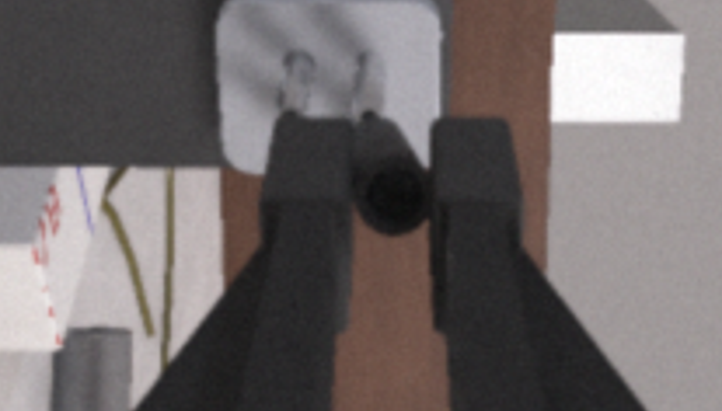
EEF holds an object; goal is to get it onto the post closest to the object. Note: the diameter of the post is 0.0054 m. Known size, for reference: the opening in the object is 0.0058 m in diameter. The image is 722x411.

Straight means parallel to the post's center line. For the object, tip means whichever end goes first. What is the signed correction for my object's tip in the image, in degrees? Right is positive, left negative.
1.9°
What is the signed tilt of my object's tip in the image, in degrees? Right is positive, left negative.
-1.9°
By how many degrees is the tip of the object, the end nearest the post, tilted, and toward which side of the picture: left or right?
1.9° to the left
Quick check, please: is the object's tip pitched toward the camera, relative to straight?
No
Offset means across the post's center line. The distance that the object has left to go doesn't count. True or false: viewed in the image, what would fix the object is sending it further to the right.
False
